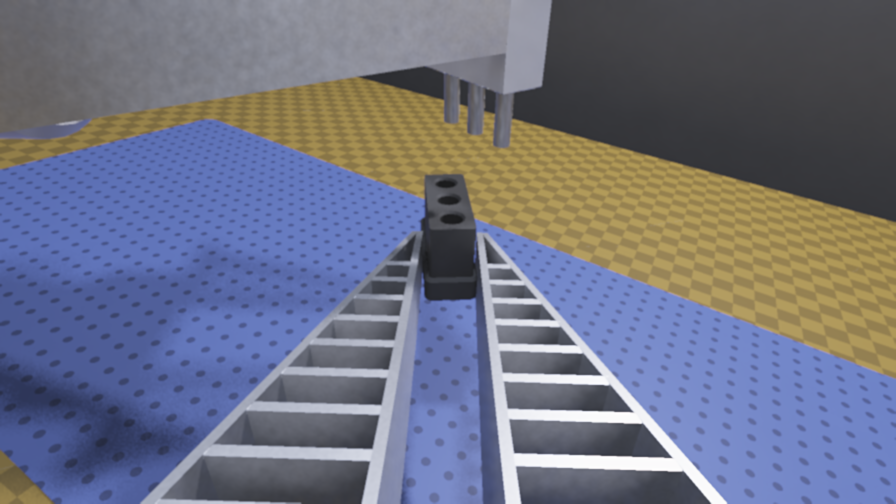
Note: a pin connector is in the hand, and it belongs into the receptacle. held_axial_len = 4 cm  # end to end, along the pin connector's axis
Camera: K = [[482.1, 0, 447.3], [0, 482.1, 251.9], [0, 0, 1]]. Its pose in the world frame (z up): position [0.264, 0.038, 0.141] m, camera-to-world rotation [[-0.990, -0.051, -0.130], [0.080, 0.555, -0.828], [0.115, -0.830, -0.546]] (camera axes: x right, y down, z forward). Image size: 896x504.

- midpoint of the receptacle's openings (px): [448, 198]
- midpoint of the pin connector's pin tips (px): [474, 132]
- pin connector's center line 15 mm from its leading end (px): [477, 80]
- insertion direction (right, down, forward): [-0.03, 0.83, 0.55]
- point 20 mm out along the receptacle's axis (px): [450, 138]
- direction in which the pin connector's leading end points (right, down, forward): [-0.01, 0.83, 0.55]
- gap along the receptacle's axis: 22.0 mm
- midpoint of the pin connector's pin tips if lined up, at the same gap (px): [450, 132]
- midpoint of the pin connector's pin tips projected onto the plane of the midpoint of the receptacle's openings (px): [470, 198]
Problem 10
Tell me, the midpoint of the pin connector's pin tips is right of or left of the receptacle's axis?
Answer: right
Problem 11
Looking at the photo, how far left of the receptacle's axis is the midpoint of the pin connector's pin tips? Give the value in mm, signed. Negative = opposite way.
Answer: -7.2
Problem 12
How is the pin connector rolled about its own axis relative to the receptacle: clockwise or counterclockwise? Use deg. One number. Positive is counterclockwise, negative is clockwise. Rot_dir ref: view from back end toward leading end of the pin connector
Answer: 30
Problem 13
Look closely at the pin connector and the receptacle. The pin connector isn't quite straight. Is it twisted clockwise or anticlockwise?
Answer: anticlockwise
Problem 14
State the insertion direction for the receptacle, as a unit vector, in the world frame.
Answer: [-0.09, 0.00, -1.00]
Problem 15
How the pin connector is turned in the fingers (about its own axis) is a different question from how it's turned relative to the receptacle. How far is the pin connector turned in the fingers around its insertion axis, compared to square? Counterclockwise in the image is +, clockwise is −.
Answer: 30°
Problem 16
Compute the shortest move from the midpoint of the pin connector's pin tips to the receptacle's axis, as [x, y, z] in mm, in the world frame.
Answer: [7.2, 0.1, -0.6]
